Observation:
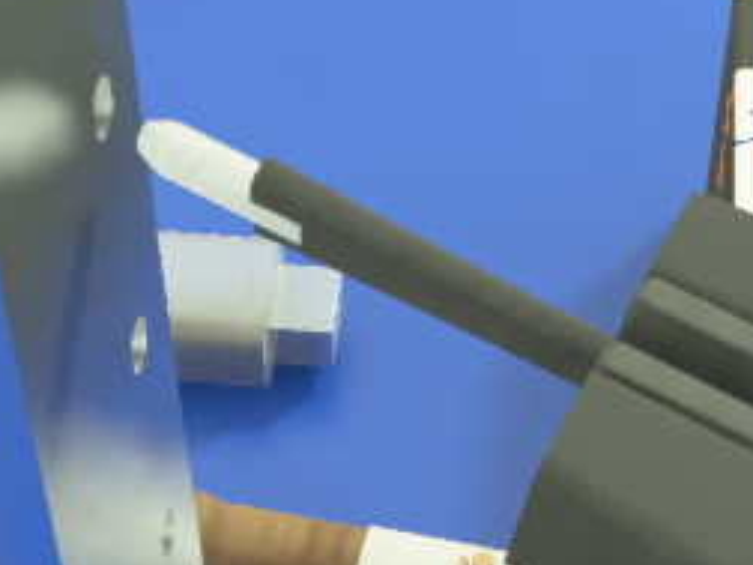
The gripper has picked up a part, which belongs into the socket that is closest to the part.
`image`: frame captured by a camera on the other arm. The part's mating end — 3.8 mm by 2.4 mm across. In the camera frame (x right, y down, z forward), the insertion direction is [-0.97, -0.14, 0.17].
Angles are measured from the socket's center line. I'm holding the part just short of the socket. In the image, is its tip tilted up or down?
Up
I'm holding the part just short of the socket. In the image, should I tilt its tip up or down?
Down
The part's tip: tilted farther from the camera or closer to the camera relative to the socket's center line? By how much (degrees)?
3 degrees farther
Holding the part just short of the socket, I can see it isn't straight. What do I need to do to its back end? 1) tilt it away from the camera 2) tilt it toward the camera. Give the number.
1
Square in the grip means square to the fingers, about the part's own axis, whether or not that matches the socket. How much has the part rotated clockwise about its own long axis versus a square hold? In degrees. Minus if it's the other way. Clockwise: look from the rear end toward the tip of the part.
-17
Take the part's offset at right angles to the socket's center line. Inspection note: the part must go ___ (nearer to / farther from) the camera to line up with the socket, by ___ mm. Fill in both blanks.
Nearer to, 1 mm
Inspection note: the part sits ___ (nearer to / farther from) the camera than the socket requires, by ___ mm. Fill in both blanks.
Farther from, 1 mm
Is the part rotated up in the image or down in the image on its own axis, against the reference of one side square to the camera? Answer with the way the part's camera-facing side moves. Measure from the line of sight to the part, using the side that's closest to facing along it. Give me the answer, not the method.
up
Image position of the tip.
(145, 136)
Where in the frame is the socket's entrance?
(102, 107)
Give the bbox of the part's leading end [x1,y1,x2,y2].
[137, 120, 152, 152]
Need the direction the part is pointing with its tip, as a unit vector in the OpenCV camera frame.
[-0.88, -0.43, 0.22]
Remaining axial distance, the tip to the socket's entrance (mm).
2 mm
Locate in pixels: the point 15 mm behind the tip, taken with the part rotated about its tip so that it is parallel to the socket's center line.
(421, 177)
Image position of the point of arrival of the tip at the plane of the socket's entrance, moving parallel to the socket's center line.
(105, 130)
